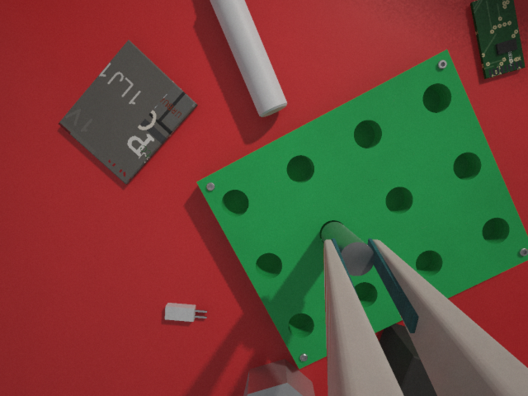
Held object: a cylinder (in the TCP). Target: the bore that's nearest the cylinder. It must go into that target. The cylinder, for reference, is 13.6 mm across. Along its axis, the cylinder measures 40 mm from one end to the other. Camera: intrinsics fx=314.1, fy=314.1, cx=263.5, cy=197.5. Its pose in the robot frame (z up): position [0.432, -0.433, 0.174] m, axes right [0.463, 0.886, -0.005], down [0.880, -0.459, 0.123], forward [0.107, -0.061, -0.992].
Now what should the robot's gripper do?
It's lined up and straight, so push it straight in.
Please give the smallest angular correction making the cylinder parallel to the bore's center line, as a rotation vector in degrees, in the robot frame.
[0, 0, 0]
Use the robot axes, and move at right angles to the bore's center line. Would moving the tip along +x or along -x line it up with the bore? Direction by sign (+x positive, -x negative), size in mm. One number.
0.0
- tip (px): (334, 234)
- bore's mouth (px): (333, 233)
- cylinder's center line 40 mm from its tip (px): (357, 259)
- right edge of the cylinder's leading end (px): (347, 234)
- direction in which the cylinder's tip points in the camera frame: [0.00, -0.12, 0.99]
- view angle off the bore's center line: 18°
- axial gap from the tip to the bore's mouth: 2.7 mm
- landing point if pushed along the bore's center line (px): (333, 233)
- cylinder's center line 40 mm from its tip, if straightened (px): (357, 259)
